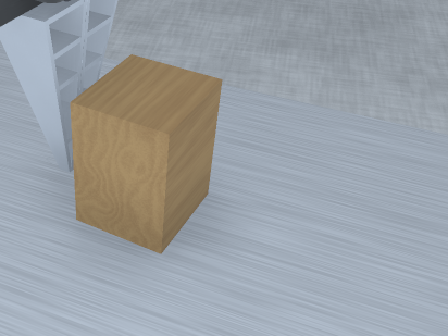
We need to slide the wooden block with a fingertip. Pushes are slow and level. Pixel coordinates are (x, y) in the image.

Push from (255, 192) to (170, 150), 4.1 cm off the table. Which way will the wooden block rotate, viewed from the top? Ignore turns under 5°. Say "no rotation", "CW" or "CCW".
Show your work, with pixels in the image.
In the image, it goes mostly left.
The center of mass is at (146, 152). Projected to the push's height, it's at (146, 139).
The push's line passes through the center of mass.
Pushing left, through the center of mass, slides it with almost no turn.
Answer: no rotation
